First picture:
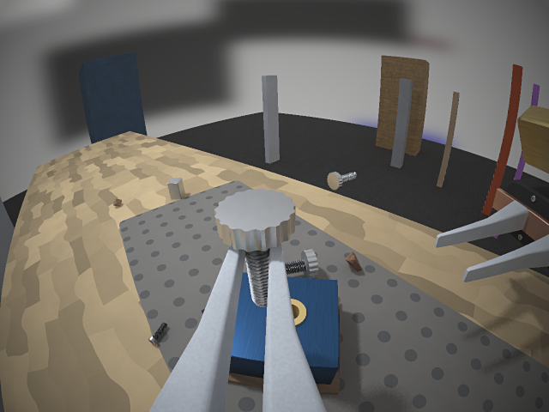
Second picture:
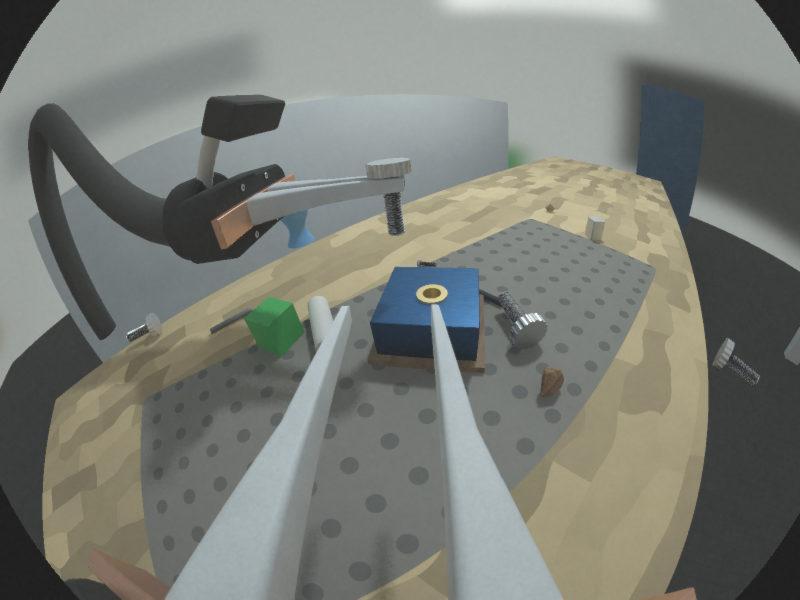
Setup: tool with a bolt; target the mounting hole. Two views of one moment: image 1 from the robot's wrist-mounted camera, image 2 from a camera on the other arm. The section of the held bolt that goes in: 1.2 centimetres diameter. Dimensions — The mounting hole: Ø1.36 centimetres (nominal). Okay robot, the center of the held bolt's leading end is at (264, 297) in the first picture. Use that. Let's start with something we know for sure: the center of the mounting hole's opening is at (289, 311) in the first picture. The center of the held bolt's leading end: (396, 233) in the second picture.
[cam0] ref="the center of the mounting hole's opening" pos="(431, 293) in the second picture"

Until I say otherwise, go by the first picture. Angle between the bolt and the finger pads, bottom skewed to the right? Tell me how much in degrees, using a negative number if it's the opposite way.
1
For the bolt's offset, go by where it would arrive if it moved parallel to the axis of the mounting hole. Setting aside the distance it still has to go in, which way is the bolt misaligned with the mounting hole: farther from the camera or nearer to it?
Nearer
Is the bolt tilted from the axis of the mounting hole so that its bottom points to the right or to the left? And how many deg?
1° right
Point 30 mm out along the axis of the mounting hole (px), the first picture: (289, 282)
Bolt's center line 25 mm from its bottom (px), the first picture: (260, 260)
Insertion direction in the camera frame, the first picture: [0.03, 0.86, 0.50]
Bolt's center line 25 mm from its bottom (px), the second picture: (392, 198)
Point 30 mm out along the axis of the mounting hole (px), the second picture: (429, 256)
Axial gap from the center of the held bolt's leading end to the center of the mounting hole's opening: 4.31 cm
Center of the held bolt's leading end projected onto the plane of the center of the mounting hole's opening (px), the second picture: (403, 284)
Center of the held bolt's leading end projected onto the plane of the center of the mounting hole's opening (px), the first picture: (268, 340)
